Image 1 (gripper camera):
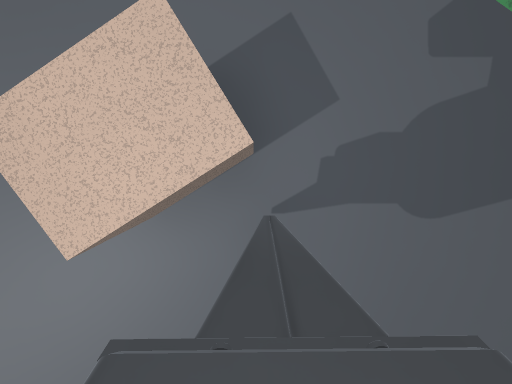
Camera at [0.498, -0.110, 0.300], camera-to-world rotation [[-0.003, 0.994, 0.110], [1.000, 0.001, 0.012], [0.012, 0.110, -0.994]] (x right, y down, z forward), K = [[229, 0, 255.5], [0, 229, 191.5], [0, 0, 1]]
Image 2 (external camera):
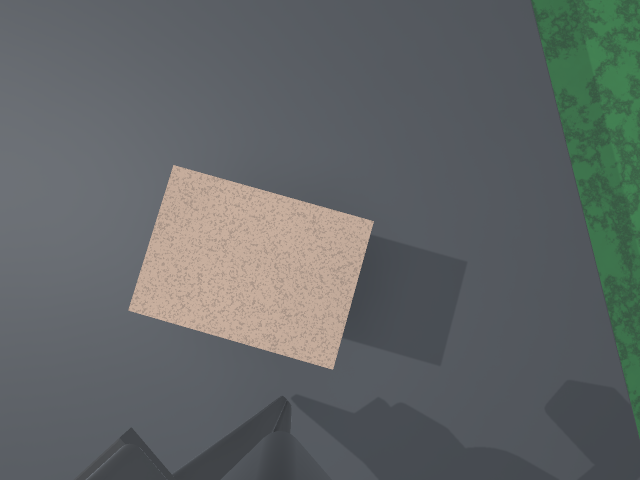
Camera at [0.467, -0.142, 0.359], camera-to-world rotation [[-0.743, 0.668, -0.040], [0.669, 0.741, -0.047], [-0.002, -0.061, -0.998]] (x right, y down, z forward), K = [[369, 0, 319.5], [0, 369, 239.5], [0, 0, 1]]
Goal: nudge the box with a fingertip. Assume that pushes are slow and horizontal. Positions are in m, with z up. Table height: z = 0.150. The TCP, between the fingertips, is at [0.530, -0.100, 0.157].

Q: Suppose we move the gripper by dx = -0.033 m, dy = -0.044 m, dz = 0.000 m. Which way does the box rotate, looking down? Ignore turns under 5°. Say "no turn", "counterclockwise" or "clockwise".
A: no turn

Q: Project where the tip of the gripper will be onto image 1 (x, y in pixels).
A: [198, 164]

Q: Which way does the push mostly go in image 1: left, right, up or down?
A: left
